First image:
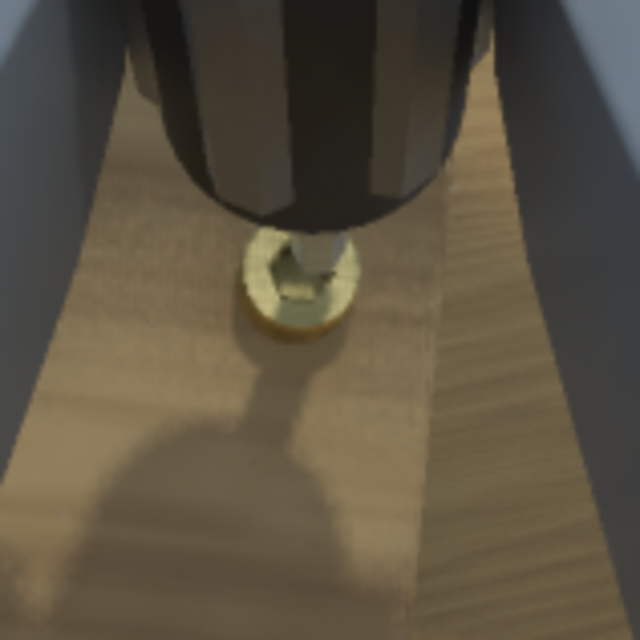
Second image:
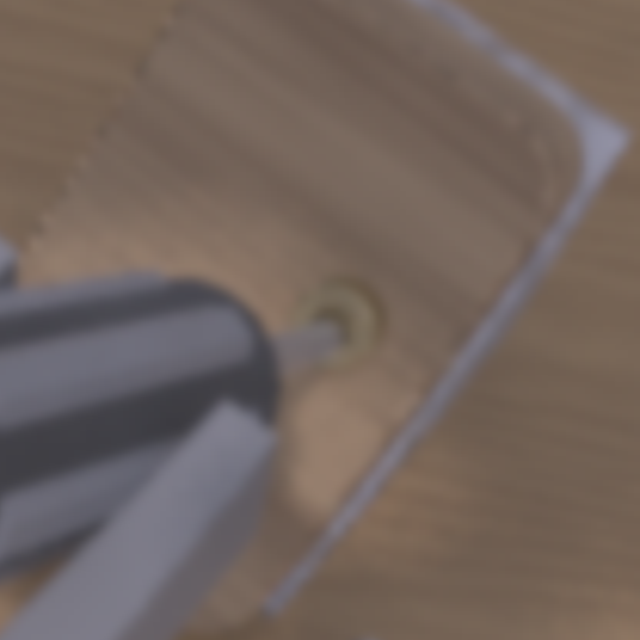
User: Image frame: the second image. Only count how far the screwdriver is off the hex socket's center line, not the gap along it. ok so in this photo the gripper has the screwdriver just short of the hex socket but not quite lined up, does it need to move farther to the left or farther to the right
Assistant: farther to the left

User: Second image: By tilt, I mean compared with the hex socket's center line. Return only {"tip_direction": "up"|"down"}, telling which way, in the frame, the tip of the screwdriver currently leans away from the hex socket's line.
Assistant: {"tip_direction": "down"}

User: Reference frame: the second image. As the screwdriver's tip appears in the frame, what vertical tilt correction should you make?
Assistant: Tip tilted up

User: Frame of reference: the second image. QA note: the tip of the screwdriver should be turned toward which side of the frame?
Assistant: Left
